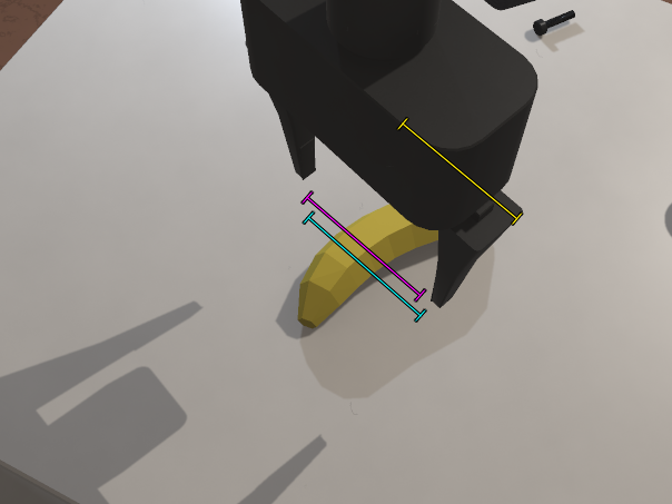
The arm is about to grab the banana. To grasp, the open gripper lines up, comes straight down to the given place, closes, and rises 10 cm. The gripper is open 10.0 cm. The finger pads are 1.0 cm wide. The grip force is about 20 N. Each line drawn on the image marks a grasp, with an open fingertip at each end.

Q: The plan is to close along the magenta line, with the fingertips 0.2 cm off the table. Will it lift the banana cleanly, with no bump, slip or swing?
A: Yes
